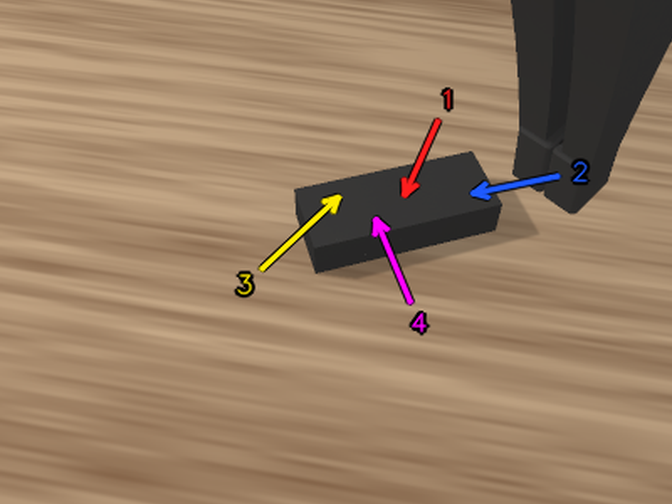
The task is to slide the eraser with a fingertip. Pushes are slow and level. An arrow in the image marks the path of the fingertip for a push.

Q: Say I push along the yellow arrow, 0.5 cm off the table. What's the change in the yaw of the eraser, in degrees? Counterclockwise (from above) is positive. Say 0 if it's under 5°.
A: -17
